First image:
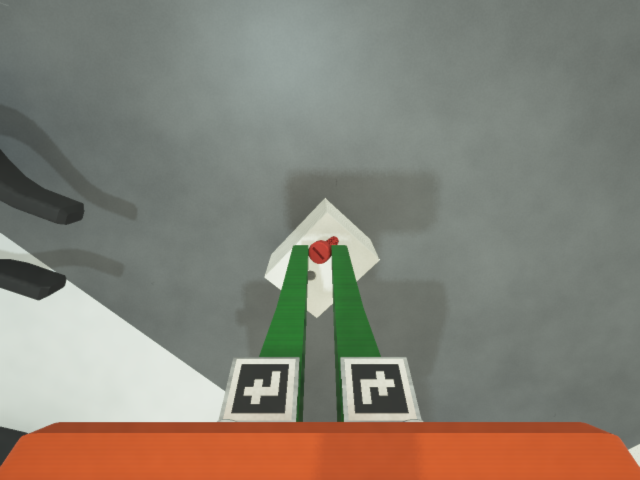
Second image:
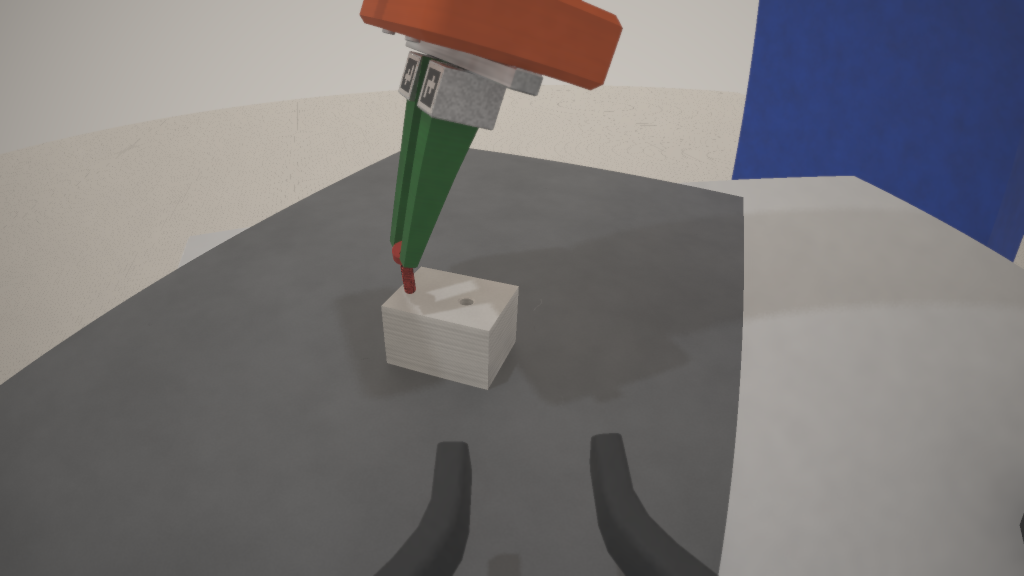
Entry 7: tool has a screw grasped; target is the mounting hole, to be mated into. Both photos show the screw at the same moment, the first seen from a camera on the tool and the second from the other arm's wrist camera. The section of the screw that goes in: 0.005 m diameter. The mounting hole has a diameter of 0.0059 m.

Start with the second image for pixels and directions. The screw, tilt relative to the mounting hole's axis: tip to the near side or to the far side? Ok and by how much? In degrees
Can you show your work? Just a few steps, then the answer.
If it were straight, the screw would be seen about 60° from end-on
It's seen about 40° from end-on
Its back end leans 60 - 40 = 20° to the near side, so its tip points to the far side
Final answer: 20° to the far side
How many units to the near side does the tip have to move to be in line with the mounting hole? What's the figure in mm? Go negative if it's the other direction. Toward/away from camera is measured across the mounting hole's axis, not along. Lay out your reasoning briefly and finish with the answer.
The second image: tip at (410, 289), mounting hole at (466, 300)
The first image: tip at (334, 241), mounting hole at (310, 276)
Let g be the gap along the axis, d the offset away from the second image's camera, and s the offset to the right in the second image
s ≈ -23.2 mm
In the second image it looks 4.5 mm out along the axis: 0.85 g + 0.52 d + 0.03 s = 4.5
In the first image it looks 11.2 mm across the axis (right is positive): 0.96 d - 0.27 s = 11.2
Solving: g = 3.0 mm, d = 5.1 mm
Final answer: 5.1
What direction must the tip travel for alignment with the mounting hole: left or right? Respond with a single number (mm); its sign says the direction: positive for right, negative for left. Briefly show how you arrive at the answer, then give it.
Tip at (410, 289), mounting hole at (466, 300)
Gap along the axis ≈ 2.9 mm
Pushed straight in, it lands at (410, 295)
Its miss has a component of 55.7 px left
Scale that way ≈ 2.4 px/mm
Offset = 55.7 / 2.4 = 23.2 mm
Final answer: 23.2
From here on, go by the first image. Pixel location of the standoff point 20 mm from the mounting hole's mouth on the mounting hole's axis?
(309, 296)
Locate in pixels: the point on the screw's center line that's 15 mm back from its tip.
(325, 247)
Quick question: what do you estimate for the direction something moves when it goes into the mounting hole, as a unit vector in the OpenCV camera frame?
[-0.02, -0.36, 0.93]
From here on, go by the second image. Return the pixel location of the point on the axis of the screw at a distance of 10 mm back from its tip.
(407, 274)
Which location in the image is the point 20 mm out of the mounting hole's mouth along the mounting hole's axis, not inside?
(466, 257)
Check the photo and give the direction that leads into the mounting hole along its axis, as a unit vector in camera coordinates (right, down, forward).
[-0.04, 0.87, 0.50]
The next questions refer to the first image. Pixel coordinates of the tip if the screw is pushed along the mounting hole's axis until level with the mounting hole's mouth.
(333, 238)
